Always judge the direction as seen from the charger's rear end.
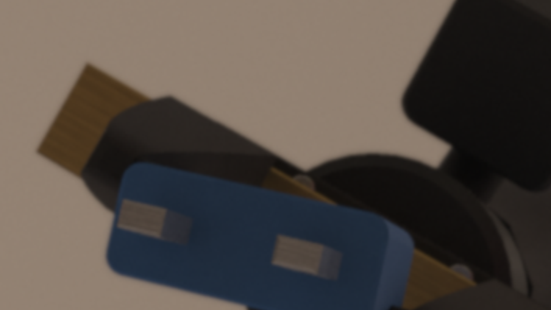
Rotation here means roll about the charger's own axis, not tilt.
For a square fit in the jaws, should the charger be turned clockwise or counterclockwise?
Counterclockwise

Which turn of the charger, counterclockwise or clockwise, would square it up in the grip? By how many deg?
Counterclockwise, 18°
